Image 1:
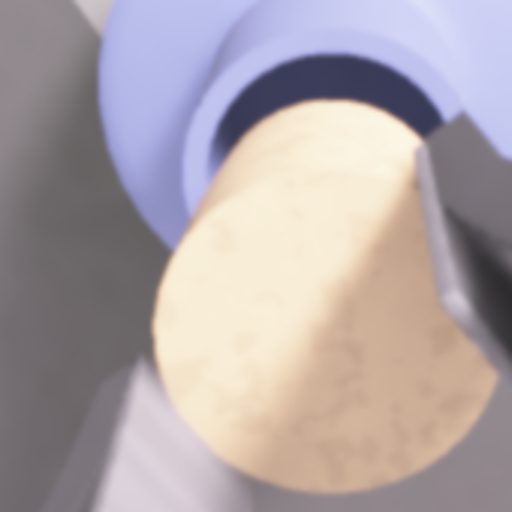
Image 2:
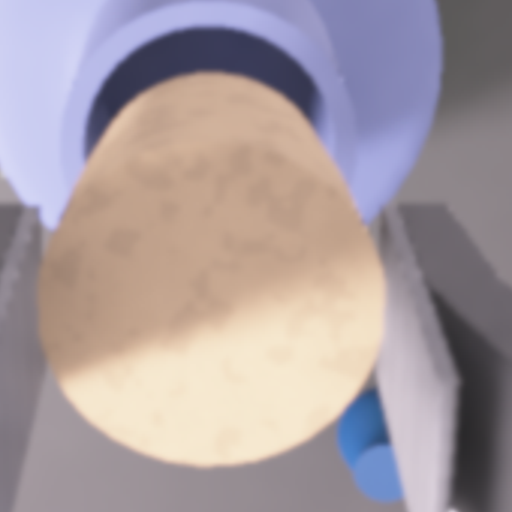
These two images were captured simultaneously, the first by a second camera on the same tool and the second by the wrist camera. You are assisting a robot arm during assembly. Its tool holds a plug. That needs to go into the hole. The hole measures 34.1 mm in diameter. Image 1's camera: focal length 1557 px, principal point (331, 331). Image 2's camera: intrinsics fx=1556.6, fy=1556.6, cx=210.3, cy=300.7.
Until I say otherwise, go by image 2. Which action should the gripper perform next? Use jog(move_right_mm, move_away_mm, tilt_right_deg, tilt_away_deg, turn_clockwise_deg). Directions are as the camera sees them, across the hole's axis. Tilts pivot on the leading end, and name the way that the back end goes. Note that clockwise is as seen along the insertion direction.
jog(-0.2, 0.0, 0, 0, 0)
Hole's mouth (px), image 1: (332, 177)
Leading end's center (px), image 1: (330, 217)
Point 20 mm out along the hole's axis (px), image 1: (331, 223)
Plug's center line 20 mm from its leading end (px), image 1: (330, 271)
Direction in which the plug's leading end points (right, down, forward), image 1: [0.00, -0.37, 0.93]
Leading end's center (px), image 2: (210, 189)
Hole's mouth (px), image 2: (208, 150)
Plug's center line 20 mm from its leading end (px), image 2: (210, 243)
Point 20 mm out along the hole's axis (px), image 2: (209, 195)
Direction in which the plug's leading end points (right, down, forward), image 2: [0.00, -0.37, 0.93]
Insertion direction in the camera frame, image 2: [-0.01, -0.37, 0.93]
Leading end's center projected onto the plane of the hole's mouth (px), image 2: (210, 150)
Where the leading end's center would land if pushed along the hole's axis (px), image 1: (331, 177)

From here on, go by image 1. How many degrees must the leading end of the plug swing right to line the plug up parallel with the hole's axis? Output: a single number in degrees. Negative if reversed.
0
